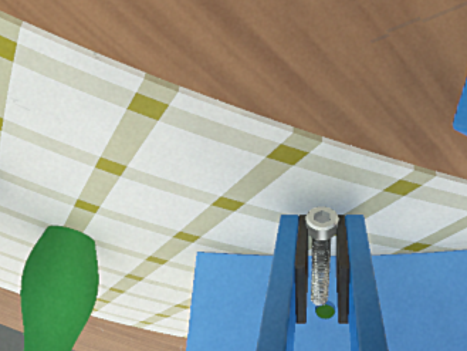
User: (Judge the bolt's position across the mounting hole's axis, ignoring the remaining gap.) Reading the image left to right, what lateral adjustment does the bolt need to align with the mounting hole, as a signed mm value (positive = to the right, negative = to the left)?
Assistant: +1.3 mm

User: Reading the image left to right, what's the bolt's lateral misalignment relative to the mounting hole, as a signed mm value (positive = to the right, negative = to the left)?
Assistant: -1.3 mm

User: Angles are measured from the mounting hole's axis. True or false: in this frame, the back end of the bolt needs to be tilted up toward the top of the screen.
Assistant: False

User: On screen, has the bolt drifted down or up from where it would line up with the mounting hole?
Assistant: Up

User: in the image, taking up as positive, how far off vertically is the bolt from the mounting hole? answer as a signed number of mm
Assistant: +0.7 mm

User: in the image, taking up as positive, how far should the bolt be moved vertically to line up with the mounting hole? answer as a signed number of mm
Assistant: -0.7 mm
